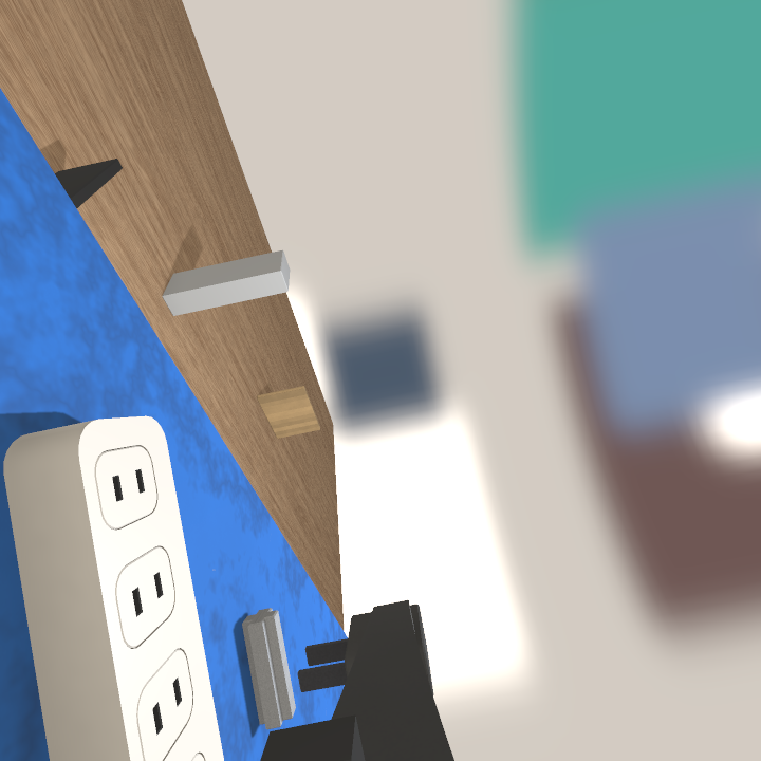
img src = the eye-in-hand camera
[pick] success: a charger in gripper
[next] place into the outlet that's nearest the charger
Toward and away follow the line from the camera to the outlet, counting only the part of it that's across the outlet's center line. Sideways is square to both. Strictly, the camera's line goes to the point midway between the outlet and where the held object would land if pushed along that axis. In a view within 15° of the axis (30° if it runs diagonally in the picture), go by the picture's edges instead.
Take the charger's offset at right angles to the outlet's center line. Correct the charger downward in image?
Yes
